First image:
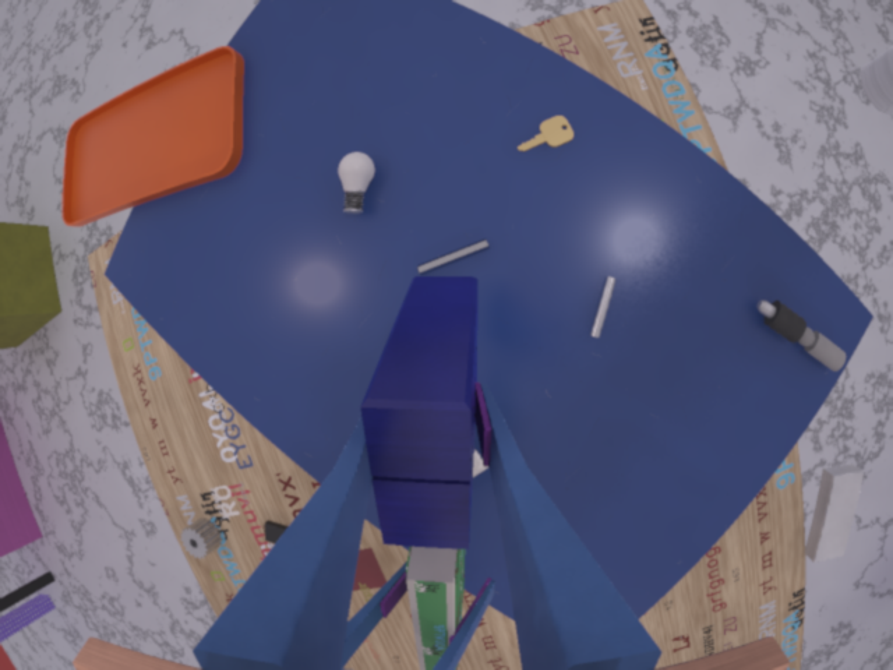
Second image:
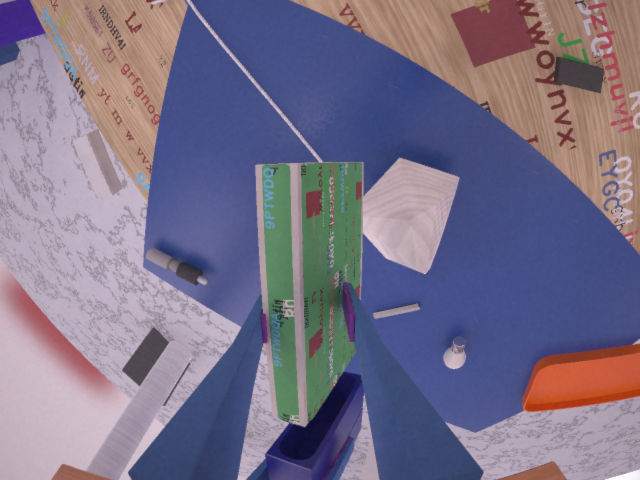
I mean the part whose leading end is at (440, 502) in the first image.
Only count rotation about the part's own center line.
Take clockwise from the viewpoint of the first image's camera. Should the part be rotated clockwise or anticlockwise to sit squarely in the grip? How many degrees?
Clockwise, 25°
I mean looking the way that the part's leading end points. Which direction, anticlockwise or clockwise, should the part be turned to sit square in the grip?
Anticlockwise
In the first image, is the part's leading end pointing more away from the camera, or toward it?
Toward
